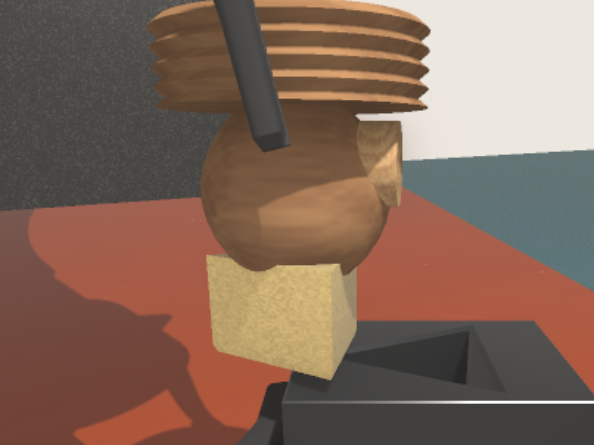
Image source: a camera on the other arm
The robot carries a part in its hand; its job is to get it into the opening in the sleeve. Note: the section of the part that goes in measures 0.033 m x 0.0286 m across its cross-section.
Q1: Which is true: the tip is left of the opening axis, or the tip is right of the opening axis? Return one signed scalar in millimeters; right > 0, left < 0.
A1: -28
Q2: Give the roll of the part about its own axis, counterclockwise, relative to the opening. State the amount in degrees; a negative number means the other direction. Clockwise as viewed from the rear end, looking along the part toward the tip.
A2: -7
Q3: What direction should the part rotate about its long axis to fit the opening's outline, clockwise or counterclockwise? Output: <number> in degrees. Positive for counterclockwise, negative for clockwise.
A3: 7
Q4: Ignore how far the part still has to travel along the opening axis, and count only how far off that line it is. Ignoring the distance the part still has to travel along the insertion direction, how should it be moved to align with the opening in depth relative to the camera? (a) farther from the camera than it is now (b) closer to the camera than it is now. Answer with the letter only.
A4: a
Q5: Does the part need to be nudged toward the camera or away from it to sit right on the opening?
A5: Away from it
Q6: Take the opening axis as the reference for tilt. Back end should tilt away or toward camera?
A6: toward
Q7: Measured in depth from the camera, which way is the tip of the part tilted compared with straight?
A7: Toward the camera
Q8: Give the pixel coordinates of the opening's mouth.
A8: (429, 354)
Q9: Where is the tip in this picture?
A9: (301, 354)
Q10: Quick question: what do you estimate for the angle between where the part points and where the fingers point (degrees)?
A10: 13°
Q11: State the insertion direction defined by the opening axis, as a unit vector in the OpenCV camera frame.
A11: [0.00, 0.93, 0.36]
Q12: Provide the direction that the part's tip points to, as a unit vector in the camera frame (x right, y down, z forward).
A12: [0.00, 0.95, 0.32]
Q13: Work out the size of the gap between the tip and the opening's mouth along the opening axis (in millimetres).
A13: 2 mm
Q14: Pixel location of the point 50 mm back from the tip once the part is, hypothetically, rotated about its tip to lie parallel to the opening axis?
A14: (291, 95)
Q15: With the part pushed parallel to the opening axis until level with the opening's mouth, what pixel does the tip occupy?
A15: (301, 365)
